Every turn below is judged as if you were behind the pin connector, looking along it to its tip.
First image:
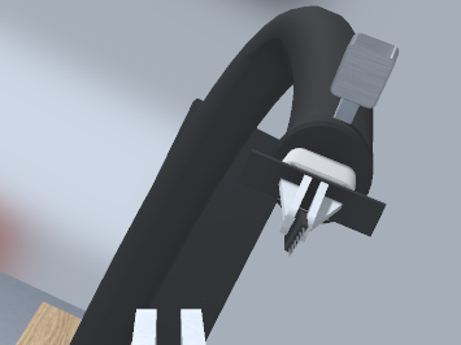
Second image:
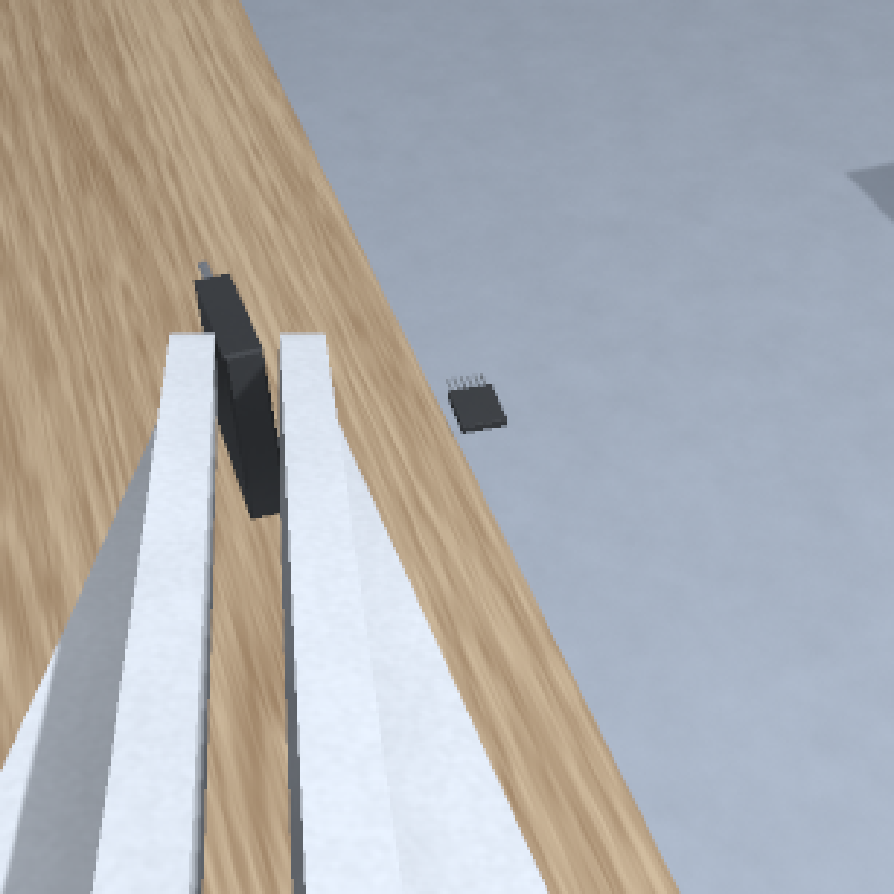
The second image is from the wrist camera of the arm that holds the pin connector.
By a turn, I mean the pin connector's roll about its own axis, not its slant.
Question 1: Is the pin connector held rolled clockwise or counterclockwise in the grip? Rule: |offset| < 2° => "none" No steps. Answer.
counterclockwise

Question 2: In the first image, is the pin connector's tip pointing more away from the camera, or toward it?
toward
